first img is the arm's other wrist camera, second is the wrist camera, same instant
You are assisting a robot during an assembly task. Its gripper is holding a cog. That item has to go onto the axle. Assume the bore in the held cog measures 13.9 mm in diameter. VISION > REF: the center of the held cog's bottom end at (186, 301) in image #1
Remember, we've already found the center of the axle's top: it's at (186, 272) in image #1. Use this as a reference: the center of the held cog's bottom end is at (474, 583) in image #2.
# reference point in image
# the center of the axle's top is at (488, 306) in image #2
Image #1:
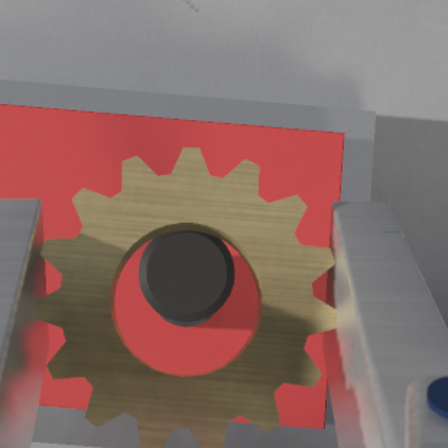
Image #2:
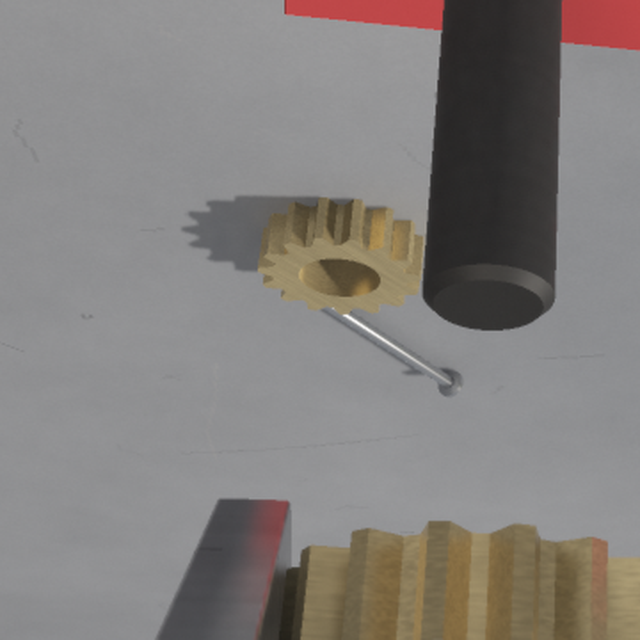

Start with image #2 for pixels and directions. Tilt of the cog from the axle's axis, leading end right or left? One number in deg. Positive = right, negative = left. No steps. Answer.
0
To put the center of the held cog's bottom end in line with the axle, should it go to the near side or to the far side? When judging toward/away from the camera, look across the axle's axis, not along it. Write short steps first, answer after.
Leading end at (474, 583), axle at (488, 306)
Gap along the axis ≈ 25.3 mm
Pushed straight on, it lands at (489, 283)
Its miss has a component of 22.9 px to the near side
Scale that way ≈ 5.47 px/mm
Offset = 22.9 / 5.47 = 4.2 mm
=> far side
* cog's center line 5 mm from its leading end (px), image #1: (186, 299)
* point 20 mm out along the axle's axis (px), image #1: (186, 261)
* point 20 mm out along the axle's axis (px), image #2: (477, 533)
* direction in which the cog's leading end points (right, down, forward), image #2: [0.00, -0.85, 0.53]
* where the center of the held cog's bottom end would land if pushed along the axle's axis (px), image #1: (186, 308)
